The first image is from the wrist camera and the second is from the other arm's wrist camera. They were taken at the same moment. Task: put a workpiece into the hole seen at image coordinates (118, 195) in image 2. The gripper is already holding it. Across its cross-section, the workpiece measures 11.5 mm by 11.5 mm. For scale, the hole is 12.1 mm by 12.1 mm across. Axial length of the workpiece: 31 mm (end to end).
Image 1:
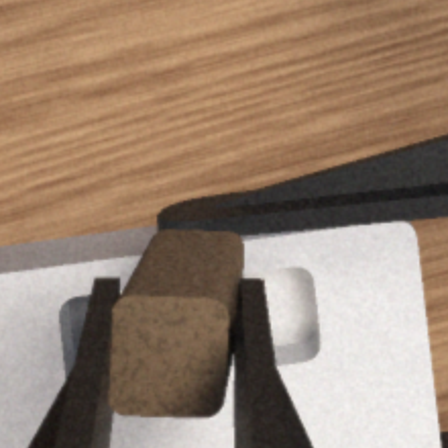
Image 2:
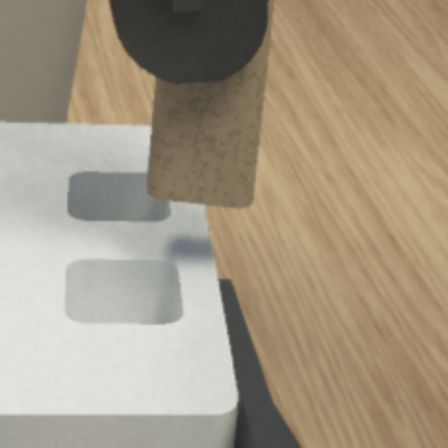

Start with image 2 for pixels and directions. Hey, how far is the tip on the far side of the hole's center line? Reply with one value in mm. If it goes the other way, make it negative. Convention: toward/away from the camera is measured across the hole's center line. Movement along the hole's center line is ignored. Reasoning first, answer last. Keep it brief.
Image 2: tip at (201, 180), hole at (118, 195)
Image 1: tip at (195, 279), hole at (110, 341)
Let g be the gap along the axis, d the offset away from image 2's camera, and s the offset to the right in image 2
s ≈ 9.4 mm
In image 2 it looks 2.0 mm out along the axis: 0.88 g + 0.47 d - 0.02 s = 2.0
In image 1 it looks 7.3 mm across the axis (right is positive): -0.94 d - 0.35 s = 7.3
Solving: g = 8.5 mm, d = -11.3 mm
So: -11.3

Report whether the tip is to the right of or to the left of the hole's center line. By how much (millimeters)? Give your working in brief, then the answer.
Tip at (201, 180), hole at (118, 195)
Gap along the axis ≈ 8.4 mm
Pushed straight in, it lands at (196, 249)
Its miss has a component of 81.1 px right
Scale that way ≈ 8.67 px/mm
Offset = 81.1 / 8.67 = 9.4 mm
So: right, 9.4 mm

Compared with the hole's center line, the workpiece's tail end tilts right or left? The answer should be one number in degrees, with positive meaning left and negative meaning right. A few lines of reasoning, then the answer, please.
Tip at (201, 180)
10 mm back along its center line: (209, 95)
If it were straight, that would be at (207, 96)
The difference has a component of 2.3 px right
At about 9.28 px/mm, that's 2.3 / 9.28 = 0.2 mm
Its tail end leans asin(0.2 / 10) = 1° that way, so its tip points left
So: -1

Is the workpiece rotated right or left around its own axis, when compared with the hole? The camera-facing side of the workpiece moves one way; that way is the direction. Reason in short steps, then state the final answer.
Across its tip, its midline runs from (149, 174) to (254, 186)
Matched to the hole, that would run from (149, 178) to (253, 183)
So it's rolled about 9° left
So: left

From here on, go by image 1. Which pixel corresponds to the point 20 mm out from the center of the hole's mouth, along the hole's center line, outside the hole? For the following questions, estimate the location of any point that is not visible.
(91, 396)

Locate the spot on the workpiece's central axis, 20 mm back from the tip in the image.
(179, 324)

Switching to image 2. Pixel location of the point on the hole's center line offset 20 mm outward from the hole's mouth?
(127, 39)

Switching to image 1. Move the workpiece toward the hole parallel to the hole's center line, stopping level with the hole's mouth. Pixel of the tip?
(198, 261)
